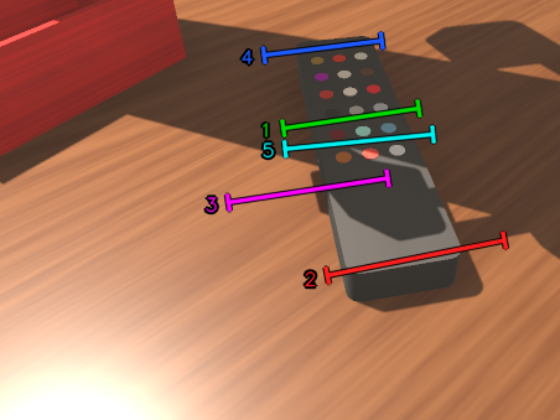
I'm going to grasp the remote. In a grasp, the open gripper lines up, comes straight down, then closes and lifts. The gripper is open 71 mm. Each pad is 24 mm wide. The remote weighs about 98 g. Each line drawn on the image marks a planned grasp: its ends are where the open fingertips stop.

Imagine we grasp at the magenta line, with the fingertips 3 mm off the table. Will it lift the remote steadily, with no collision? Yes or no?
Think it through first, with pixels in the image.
Open fingertips: (228, 202) and (387, 178)
Way in: a finger hits the remote at (399, 136).
Answer: No
